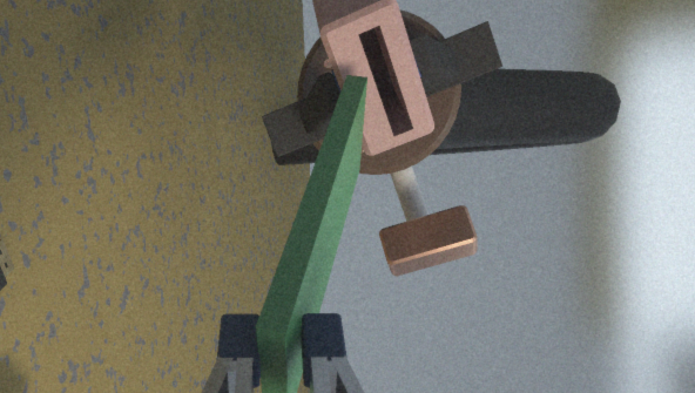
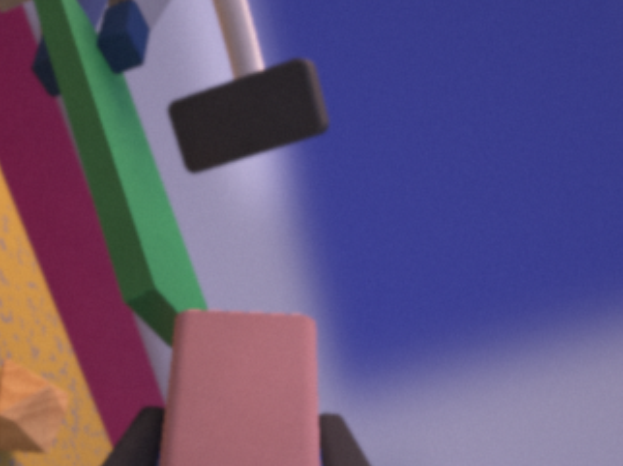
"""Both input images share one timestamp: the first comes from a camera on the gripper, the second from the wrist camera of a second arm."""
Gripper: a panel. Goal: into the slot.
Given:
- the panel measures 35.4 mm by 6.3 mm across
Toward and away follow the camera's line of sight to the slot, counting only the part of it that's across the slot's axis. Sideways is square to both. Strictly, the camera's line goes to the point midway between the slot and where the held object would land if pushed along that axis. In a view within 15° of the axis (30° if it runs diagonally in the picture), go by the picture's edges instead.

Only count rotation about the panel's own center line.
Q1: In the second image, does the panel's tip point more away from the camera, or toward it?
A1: Toward

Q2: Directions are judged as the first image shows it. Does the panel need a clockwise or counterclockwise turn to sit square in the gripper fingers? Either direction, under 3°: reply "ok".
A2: ok

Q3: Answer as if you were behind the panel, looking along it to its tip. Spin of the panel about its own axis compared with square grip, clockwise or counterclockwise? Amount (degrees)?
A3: Counterclockwise, 2°

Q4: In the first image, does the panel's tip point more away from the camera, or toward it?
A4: Away

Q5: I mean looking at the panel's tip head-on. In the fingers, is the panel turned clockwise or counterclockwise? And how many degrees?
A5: Clockwise, 2°
